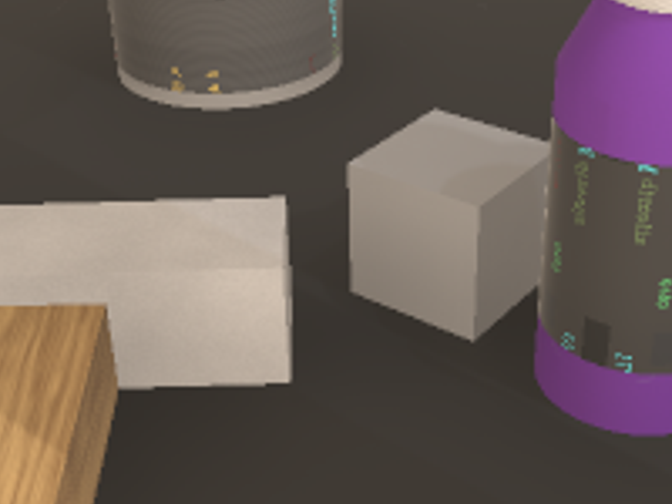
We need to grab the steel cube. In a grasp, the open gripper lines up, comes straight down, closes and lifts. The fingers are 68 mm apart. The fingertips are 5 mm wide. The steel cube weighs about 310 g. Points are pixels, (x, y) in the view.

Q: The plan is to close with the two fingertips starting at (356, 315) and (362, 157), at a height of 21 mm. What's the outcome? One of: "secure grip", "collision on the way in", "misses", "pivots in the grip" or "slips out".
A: slips out
